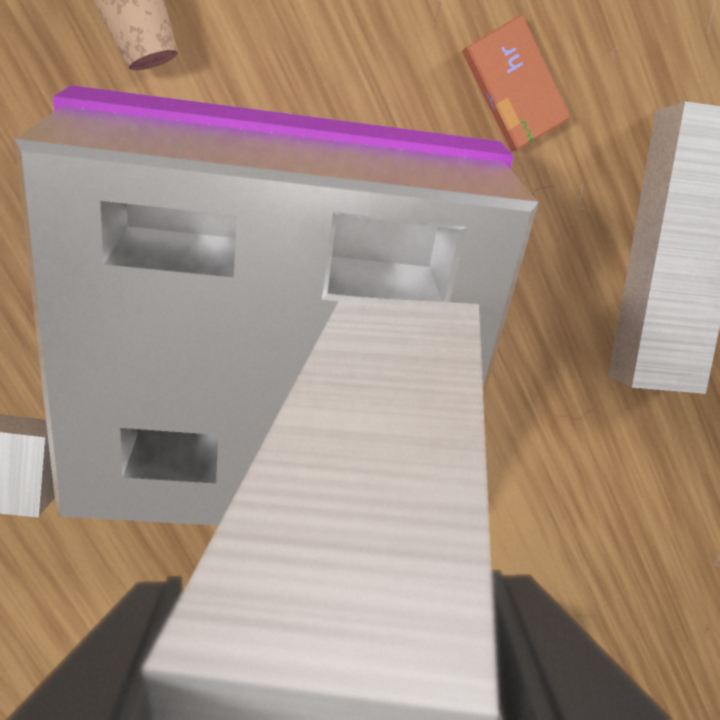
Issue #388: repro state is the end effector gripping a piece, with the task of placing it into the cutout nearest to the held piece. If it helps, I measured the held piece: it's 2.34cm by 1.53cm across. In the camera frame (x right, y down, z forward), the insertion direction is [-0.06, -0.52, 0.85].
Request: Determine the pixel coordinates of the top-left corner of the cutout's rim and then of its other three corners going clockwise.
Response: [337, 217], [461, 231], [443, 307], [327, 295]
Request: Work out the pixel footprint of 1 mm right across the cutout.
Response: 4.7
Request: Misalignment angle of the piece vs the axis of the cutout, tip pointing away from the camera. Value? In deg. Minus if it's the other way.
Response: +10.5
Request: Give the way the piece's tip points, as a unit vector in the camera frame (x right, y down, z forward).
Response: [0.14, -0.39, 0.91]
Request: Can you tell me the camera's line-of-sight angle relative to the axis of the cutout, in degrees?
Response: 24.2°
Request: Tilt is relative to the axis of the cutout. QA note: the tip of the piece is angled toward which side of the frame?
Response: Right
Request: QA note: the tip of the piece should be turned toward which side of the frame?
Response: Left
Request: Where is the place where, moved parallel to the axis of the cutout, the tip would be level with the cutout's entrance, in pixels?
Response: [389, 269]
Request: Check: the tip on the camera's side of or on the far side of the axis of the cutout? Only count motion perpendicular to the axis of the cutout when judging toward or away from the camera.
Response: Far side
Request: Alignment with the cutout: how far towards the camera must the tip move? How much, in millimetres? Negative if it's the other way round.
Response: +0.9
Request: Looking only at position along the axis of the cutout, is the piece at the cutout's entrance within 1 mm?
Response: No
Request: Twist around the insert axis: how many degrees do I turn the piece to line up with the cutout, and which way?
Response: 7.4°, clockwise
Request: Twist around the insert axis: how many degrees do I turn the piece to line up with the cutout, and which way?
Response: 7.4°, clockwise
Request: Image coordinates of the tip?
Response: [407, 341]
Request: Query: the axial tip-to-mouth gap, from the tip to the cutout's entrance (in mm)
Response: 31.1 mm
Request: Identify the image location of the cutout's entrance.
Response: [392, 264]
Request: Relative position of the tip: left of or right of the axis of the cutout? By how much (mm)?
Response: Left, 0.8 mm
